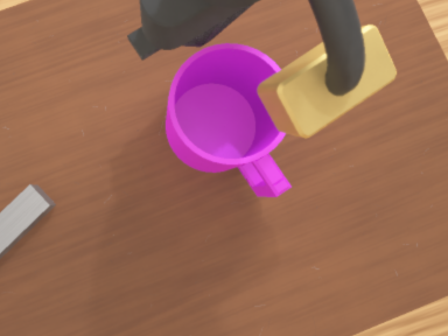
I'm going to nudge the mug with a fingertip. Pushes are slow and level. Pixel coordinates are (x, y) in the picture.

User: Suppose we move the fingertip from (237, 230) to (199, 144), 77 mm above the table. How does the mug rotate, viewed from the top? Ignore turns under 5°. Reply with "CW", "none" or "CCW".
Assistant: CW
